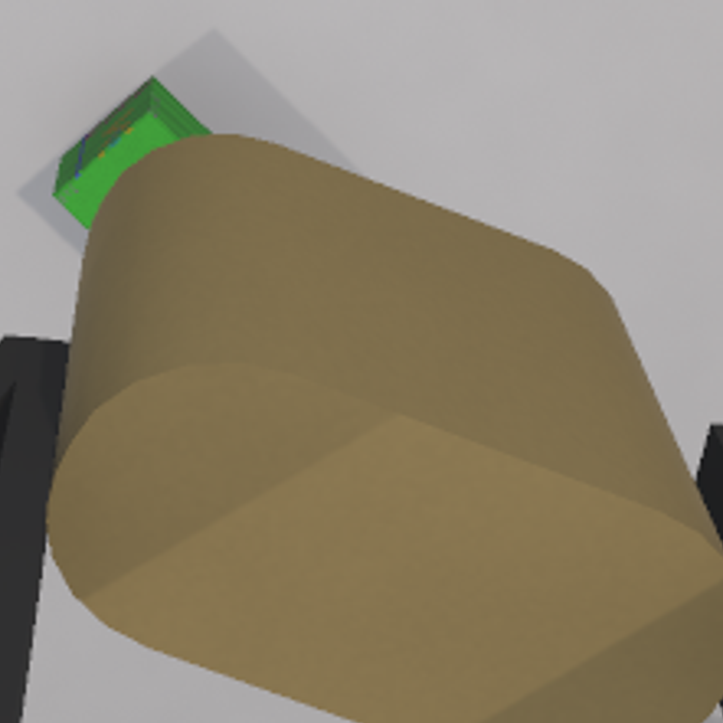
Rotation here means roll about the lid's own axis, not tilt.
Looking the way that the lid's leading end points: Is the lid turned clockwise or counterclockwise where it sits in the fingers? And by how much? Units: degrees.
16 degrees clockwise
